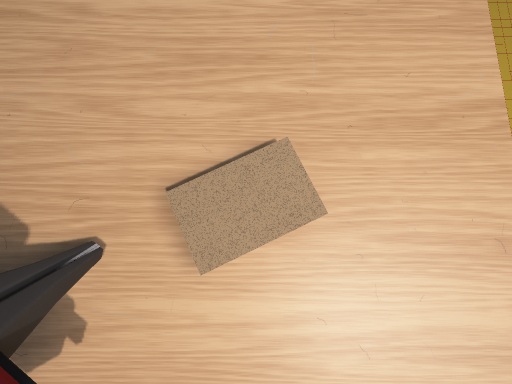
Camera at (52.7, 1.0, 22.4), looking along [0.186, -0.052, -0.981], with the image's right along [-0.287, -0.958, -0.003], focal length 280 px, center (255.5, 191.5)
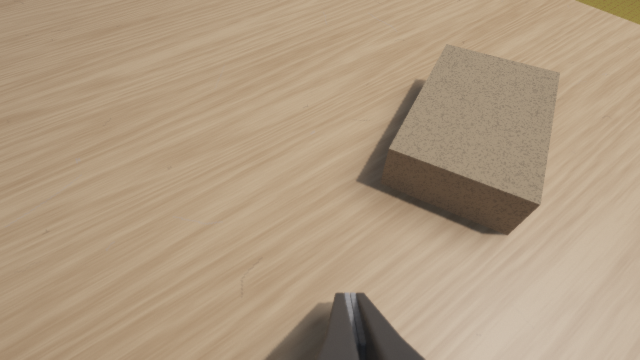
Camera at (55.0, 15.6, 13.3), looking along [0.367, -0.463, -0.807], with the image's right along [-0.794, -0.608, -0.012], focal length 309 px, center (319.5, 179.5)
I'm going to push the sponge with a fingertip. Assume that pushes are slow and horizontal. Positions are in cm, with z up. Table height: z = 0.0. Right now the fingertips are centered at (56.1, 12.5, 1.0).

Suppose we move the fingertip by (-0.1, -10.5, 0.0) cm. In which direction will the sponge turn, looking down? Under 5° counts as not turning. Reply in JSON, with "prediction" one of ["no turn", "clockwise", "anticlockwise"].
{"prediction": "no turn"}

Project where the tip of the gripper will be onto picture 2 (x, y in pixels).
(461, 143)

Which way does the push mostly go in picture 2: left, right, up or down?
up

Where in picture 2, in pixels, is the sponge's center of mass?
(472, 126)

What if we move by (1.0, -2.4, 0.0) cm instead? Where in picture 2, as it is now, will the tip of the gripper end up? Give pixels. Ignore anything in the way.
(361, 242)

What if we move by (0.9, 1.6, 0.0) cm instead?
(303, 325)

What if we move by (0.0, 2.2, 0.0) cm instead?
(314, 356)

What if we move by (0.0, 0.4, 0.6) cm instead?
(344, 309)
